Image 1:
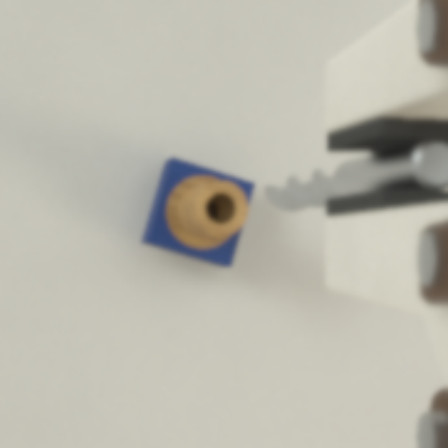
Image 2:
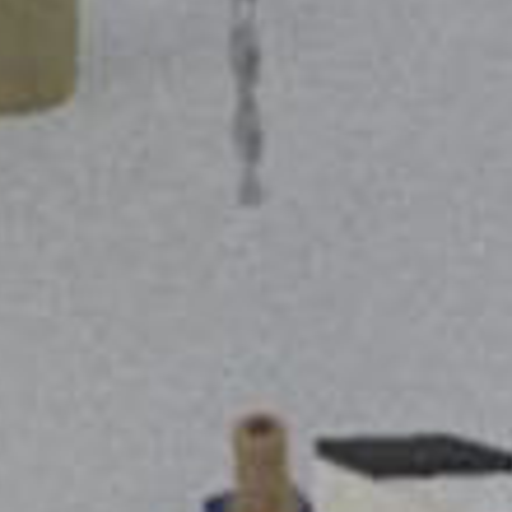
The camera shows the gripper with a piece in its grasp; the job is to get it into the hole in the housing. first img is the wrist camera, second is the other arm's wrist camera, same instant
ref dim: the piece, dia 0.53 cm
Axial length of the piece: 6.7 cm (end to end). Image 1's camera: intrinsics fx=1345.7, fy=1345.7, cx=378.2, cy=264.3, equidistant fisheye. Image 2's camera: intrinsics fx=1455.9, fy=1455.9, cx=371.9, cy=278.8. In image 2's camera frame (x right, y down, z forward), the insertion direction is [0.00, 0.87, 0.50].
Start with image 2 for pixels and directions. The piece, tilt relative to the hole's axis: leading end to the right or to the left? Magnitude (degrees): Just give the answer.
0°
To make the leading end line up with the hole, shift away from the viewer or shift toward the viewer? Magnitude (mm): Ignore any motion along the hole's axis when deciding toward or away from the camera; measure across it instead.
0 mm
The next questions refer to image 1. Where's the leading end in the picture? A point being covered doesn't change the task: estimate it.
(279, 196)
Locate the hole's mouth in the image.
(221, 208)
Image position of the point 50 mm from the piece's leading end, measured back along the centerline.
(386, 174)
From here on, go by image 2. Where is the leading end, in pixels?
(250, 202)
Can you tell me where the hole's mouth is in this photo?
(259, 427)
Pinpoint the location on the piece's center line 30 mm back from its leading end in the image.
(243, 27)
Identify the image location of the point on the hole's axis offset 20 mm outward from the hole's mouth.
(255, 332)
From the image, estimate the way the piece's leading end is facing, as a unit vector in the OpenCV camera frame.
[0.00, 0.87, 0.50]
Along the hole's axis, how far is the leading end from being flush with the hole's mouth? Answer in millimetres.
45 mm
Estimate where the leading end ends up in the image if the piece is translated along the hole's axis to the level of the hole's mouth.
(260, 426)
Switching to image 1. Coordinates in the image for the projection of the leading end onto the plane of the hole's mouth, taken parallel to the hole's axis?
(220, 208)
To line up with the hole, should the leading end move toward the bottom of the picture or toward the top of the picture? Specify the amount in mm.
0 mm
